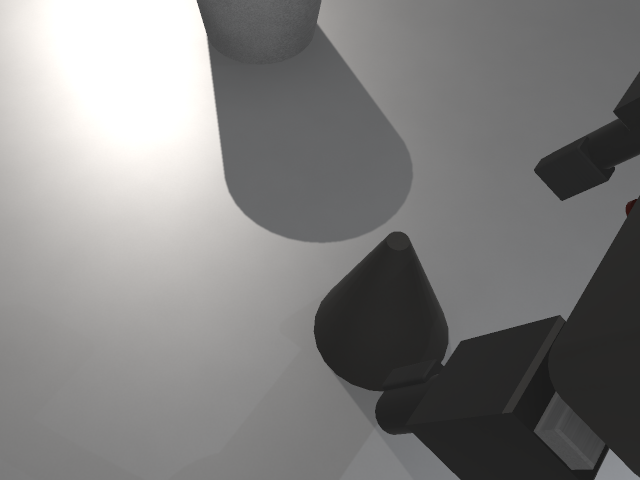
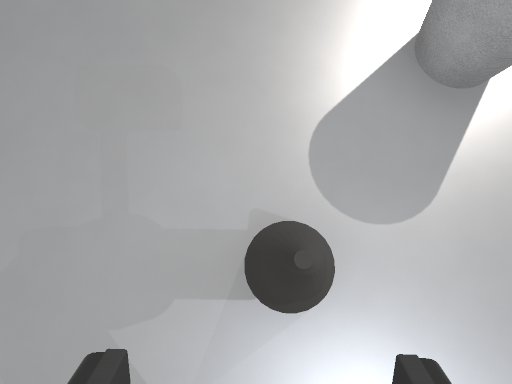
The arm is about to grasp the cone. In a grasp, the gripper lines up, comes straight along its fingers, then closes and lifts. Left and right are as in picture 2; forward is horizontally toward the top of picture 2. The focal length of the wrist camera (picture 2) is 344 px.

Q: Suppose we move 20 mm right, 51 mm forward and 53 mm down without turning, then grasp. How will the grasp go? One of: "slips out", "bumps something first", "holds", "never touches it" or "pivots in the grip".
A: slips out

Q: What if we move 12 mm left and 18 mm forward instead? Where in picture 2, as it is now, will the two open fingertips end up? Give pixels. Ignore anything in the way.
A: (98, 304) and (350, 309)
